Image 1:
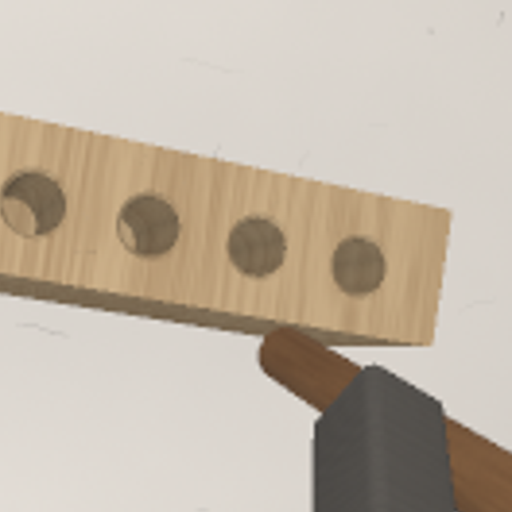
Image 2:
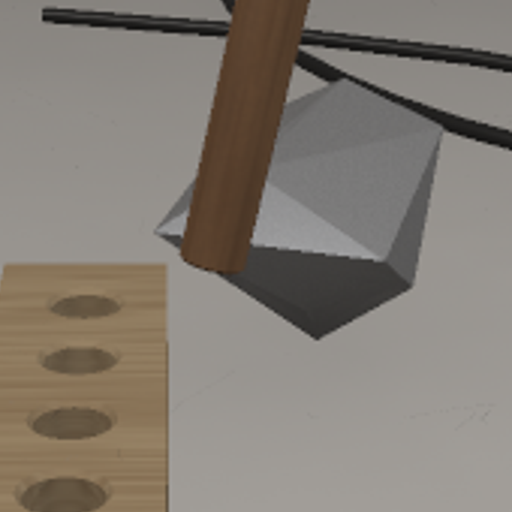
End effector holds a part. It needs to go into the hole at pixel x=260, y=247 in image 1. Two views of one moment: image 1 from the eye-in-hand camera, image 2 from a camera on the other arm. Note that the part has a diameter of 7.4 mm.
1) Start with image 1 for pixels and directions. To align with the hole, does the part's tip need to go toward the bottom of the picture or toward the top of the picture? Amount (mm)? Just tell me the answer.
up, 14.8 mm
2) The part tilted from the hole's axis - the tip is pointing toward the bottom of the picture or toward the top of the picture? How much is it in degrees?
up, 13.3 degrees
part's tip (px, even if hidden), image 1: (282, 353)
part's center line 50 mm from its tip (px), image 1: (468, 471)
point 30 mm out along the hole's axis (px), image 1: (338, 228)
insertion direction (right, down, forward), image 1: [-0.36, -0.05, 0.93]
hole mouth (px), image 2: (79, 356)
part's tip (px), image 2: (211, 264)
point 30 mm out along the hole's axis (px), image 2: (68, 81)
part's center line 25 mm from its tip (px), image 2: (266, 27)
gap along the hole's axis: 9.9 mm
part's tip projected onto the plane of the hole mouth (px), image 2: (210, 348)
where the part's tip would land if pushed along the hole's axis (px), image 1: (260, 352)
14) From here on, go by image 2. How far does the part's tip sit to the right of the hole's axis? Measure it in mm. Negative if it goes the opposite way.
14.8
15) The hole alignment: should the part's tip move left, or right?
left
